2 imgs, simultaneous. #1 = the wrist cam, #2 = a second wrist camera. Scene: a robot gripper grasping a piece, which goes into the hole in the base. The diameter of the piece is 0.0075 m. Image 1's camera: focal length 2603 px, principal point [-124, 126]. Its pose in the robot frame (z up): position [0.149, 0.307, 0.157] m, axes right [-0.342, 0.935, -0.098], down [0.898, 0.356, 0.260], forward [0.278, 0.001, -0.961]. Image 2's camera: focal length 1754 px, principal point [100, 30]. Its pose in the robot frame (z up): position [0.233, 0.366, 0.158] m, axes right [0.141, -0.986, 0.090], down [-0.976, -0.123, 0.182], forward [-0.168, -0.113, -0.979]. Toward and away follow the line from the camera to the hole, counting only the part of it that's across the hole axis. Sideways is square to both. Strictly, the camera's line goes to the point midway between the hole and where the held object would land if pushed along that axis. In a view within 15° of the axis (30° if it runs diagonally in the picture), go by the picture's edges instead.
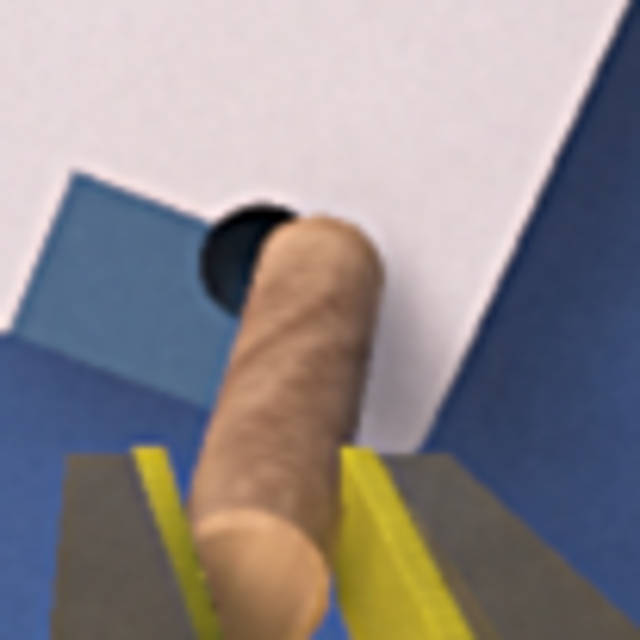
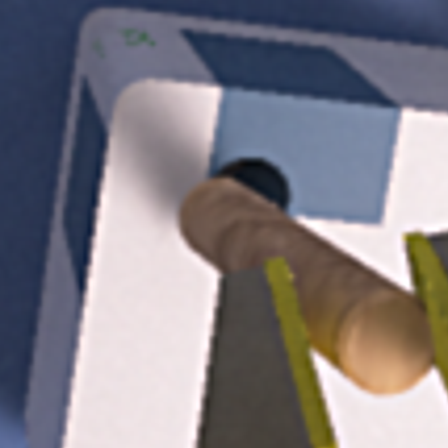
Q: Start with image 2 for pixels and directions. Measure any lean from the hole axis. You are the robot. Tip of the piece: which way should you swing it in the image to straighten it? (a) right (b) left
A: a

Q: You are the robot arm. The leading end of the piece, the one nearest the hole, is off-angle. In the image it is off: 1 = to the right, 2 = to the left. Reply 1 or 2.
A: 2
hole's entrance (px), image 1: [262, 263]
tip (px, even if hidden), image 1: [322, 270]
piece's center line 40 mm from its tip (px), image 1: [251, 569]
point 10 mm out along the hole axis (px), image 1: [269, 317]
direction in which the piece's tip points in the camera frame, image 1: [0.24, -0.30, 0.92]
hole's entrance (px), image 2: [248, 197]
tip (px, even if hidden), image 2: [216, 217]
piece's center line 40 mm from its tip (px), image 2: [380, 336]
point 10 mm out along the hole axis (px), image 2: [268, 229]
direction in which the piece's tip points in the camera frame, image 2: [-0.22, -0.10, 0.97]
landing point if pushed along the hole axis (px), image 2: [212, 210]
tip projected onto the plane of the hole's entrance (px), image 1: [320, 259]

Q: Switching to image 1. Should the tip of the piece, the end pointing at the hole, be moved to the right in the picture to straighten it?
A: No

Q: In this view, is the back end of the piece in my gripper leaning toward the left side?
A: Yes
